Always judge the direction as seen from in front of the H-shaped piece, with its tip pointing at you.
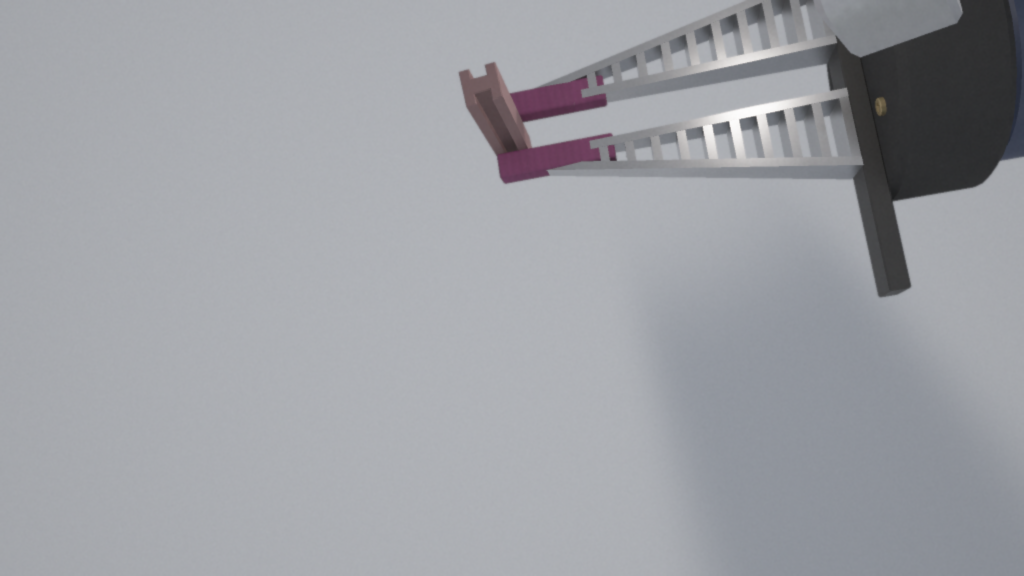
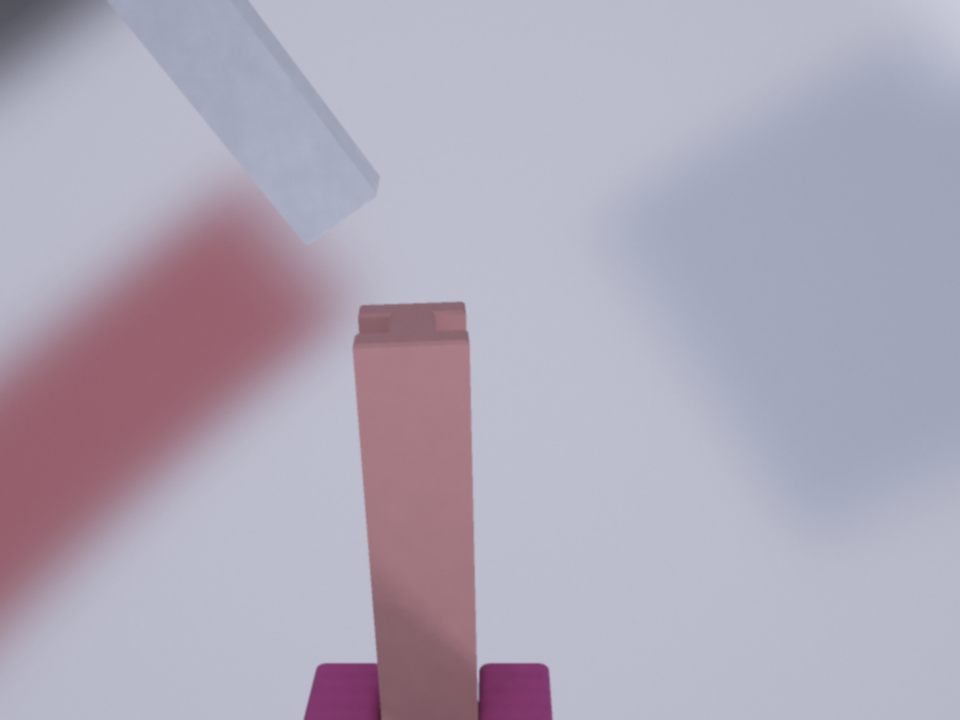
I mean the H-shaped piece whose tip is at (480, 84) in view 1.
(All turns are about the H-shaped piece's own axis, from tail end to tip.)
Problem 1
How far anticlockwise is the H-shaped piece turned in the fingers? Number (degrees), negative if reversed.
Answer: 4

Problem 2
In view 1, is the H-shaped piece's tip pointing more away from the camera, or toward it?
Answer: Toward
